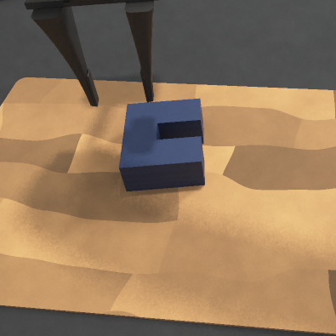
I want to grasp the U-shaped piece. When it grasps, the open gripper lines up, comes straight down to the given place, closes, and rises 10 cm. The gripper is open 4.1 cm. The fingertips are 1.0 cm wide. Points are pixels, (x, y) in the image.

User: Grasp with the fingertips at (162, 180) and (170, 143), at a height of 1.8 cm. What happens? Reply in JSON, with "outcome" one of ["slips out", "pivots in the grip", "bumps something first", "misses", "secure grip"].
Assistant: {"outcome": "secure grip"}
